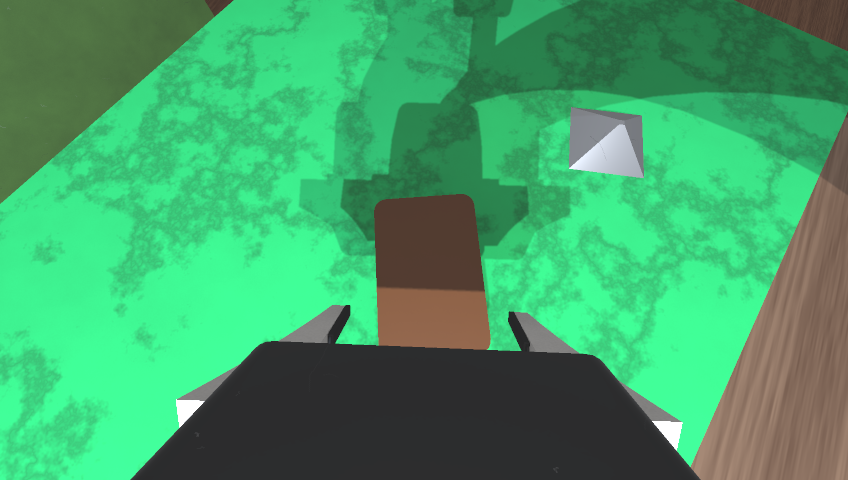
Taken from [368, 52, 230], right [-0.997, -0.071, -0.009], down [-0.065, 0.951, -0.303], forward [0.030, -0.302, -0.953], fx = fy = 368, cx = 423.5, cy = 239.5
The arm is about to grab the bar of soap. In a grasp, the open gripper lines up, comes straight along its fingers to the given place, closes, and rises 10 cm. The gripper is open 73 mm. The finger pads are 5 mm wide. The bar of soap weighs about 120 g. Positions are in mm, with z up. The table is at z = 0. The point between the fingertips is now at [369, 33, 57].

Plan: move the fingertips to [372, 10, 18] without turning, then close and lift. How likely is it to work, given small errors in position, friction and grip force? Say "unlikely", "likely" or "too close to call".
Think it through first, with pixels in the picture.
Open fingertips: [364, 278] and [489, 283]
Their height above the table: 18 mm
Way in: clear.
The fingers overlap it by 13 mm from their tips.
Width at the pads: 60 mm
Once gripped, the pads press on it about 5° from head-on.
Weight: about 120 g
Center of mass: [429, 276]
The pads can hold that.
Answer: likely

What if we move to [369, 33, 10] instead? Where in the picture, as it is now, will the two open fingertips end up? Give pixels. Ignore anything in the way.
[366, 319] and [491, 324]

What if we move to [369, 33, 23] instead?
[362, 317] and [495, 322]
